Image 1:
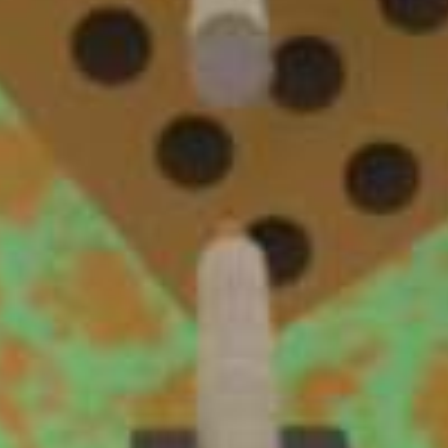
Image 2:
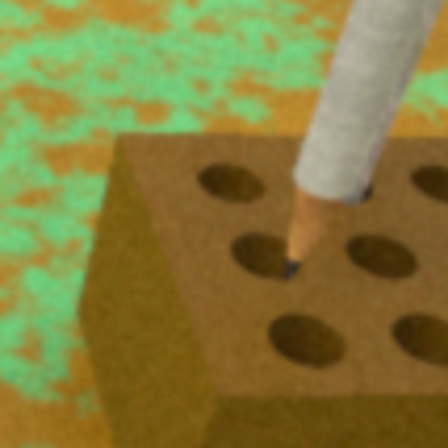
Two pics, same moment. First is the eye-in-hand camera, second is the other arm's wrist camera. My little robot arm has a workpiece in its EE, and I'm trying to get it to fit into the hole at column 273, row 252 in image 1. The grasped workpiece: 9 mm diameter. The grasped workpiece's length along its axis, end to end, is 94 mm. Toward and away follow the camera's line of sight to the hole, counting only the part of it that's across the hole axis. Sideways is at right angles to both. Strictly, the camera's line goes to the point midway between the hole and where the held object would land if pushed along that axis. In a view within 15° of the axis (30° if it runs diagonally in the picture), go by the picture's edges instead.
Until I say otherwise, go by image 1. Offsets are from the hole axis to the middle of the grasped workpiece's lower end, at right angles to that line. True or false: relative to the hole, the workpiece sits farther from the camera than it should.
False
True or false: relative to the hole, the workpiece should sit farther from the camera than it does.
True
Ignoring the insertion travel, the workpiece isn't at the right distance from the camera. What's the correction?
Move it farther from the camera.
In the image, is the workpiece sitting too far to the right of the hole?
No
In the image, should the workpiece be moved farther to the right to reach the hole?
Yes
